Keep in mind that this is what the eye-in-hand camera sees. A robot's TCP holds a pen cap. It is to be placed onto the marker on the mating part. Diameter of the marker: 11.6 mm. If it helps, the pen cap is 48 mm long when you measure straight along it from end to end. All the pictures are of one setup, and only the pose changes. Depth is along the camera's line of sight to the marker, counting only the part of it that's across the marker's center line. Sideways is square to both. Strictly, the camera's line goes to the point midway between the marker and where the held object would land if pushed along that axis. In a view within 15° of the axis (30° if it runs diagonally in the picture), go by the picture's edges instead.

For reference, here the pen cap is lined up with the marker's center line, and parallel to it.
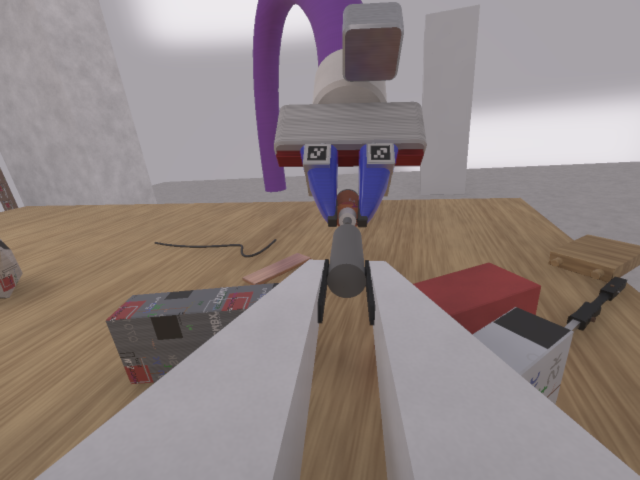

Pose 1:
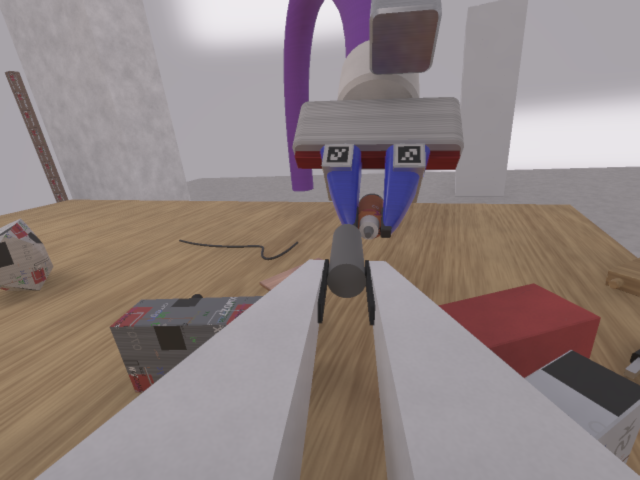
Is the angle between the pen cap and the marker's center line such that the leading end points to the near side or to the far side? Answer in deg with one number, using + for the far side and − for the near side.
+1.1
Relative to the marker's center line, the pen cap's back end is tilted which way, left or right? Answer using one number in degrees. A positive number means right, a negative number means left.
+5.7
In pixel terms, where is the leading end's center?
(347, 237)
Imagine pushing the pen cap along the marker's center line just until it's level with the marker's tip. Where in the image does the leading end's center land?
(347, 235)
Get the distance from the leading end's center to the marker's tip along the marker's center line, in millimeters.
2.2 mm

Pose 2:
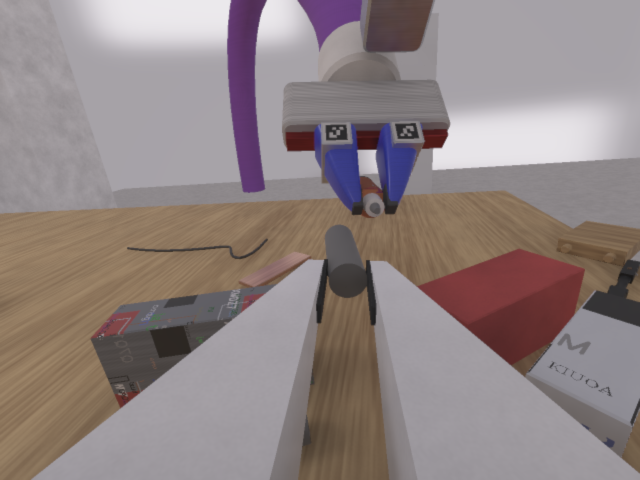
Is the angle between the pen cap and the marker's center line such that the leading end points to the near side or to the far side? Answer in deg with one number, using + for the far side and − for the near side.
0.0
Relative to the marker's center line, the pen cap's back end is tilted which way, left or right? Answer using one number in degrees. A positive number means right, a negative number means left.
0.0
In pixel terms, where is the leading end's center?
(338, 237)
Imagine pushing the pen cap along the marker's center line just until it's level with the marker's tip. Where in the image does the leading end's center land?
(338, 236)
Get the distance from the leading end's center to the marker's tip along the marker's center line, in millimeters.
2.4 mm
